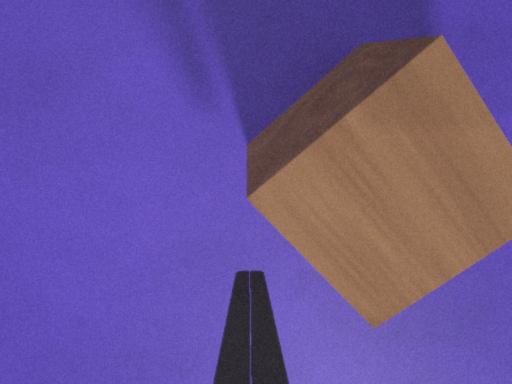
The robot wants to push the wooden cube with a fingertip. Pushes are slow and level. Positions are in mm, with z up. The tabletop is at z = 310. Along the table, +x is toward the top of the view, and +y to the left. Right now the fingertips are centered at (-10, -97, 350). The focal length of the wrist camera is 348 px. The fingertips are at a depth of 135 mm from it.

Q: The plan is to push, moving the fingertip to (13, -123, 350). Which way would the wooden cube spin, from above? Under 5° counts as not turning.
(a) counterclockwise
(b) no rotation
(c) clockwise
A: b

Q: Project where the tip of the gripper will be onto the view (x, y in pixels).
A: (321, 219)
